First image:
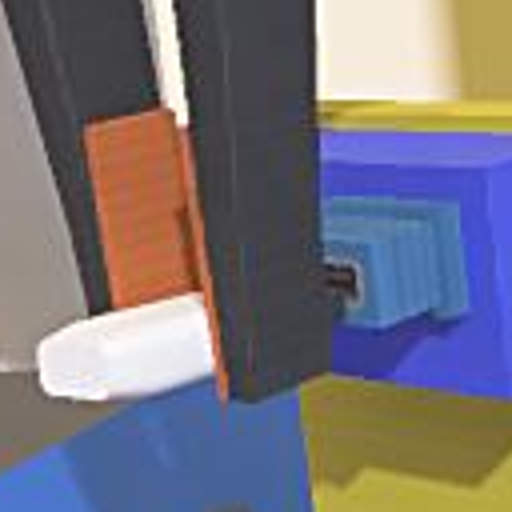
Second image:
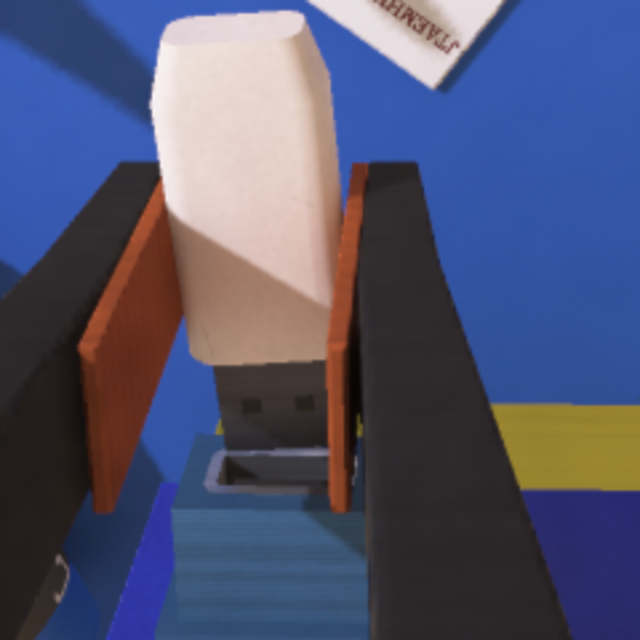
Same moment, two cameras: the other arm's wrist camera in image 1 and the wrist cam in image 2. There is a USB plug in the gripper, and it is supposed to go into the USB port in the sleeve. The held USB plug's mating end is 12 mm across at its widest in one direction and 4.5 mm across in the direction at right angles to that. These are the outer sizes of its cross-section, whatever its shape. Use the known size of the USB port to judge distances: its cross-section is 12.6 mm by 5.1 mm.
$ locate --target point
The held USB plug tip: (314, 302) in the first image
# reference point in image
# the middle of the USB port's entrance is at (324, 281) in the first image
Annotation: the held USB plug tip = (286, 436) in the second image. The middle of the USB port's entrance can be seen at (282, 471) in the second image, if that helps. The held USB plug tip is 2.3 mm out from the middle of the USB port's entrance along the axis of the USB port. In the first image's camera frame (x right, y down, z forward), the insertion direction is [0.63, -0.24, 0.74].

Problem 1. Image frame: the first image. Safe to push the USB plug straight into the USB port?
No. Tilt the USB plug's rear end 4° down in the image and 5° farther from the camera, pivoting on its tip. Move the USB plug 2.3 mm up in the image and 1.0 mm closer to the camera. Then push it straight in.
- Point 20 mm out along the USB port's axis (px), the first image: (222, 318)
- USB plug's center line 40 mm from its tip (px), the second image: (240, 80)
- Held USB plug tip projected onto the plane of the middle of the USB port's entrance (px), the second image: (287, 456)
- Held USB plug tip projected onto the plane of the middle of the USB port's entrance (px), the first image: (325, 297)

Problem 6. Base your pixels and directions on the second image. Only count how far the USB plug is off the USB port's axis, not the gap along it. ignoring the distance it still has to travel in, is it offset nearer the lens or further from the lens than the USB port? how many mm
further from the lens, 2.5 mm

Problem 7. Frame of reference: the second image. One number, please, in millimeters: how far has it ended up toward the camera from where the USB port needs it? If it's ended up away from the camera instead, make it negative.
-2.5 mm
